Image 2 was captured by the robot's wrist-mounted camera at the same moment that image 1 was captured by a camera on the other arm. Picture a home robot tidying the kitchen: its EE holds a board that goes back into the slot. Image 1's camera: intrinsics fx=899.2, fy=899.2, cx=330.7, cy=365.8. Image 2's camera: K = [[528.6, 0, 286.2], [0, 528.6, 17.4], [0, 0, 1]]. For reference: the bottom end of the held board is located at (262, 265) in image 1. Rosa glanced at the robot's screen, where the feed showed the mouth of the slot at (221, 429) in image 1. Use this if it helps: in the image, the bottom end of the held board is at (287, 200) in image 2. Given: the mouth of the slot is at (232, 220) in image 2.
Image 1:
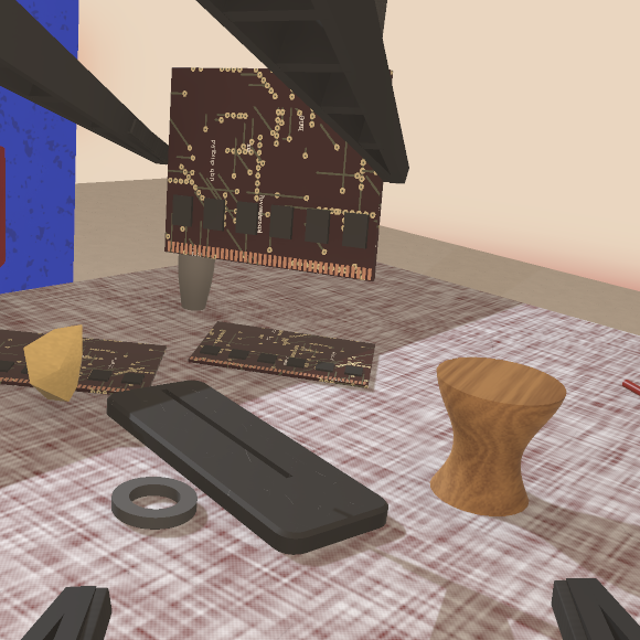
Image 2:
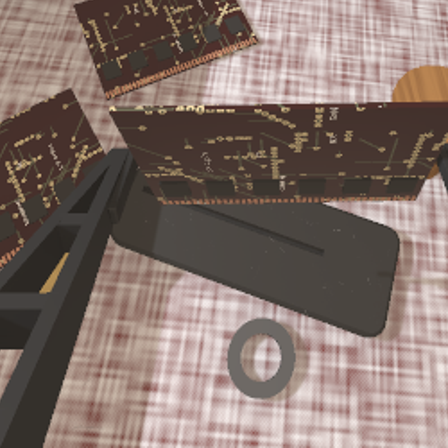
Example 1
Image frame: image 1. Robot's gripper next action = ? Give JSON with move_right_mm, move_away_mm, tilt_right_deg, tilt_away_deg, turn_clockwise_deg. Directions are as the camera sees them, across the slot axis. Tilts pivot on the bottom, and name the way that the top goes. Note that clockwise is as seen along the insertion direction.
{"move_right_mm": -9.5, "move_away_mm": 17.5, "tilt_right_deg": 2, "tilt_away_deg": -8, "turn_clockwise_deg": 18}
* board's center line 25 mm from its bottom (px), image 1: (267, 190)
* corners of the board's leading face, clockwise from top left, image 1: (168, 252), (171, 252), (369, 280), (366, 280)
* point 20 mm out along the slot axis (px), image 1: (225, 380)
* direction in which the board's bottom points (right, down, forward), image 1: [-0.08, 0.98, 0.21]
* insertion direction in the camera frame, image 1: [-0.12, 0.93, 0.34]
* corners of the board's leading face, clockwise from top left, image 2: (166, 200), (408, 196), (409, 200), (165, 204)
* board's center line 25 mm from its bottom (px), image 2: (287, 170)
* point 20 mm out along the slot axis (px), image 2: (232, 209)
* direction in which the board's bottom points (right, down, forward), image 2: [0.01, 0.63, 0.78]
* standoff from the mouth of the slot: 69.3 mm
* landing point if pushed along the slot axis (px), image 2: (271, 241)
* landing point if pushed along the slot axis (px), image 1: (244, 451)
